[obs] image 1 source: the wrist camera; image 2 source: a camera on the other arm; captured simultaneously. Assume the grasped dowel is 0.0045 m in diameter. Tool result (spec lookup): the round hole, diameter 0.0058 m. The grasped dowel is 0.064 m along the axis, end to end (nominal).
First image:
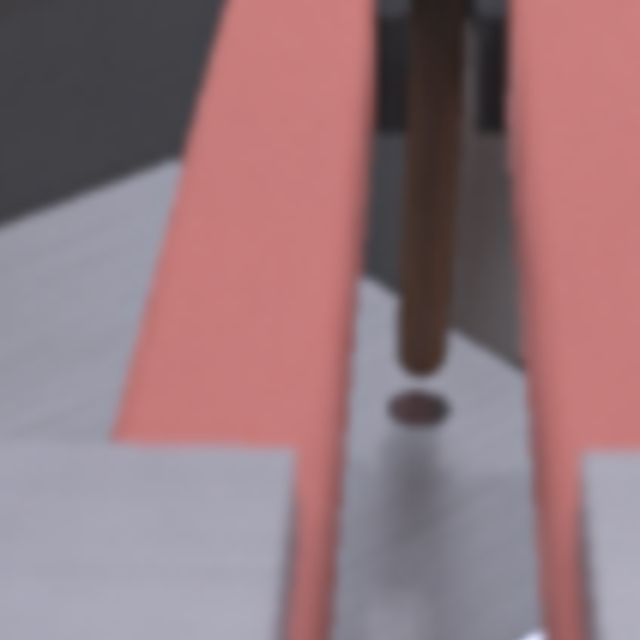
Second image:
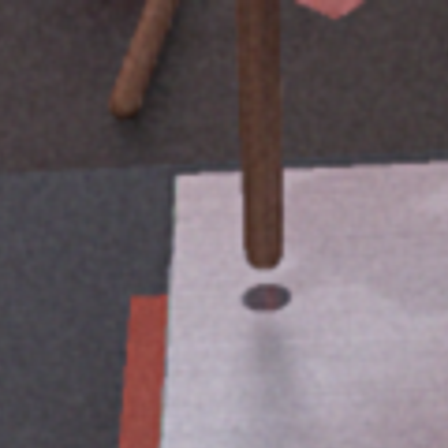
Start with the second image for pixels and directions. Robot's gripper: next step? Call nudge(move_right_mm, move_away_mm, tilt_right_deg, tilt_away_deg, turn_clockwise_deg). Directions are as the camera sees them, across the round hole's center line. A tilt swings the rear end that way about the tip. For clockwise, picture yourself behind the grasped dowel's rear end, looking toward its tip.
nudge(0.0, 0.0, -1, -2, 0)
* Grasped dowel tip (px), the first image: (420, 373)
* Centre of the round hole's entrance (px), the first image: (418, 408)
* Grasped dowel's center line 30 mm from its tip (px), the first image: (437, 68)
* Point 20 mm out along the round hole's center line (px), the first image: (428, 213)
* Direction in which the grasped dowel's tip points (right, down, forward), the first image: [-0.05, 0.90, 0.44]
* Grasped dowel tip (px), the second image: (264, 268)
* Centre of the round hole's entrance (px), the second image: (266, 297)
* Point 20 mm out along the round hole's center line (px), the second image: (257, 136)
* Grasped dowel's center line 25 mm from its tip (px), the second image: (258, 56)
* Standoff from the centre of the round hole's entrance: 0.38 cm
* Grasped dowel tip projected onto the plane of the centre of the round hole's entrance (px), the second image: (266, 297)
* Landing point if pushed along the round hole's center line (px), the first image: (418, 408)
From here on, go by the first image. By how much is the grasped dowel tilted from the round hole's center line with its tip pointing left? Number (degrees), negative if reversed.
0
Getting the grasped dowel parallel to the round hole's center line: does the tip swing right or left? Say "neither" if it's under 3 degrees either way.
neither
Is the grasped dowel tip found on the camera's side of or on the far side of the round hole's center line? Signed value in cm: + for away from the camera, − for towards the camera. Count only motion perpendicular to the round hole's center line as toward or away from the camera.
0.00
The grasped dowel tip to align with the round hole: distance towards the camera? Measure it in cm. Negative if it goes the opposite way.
0.00
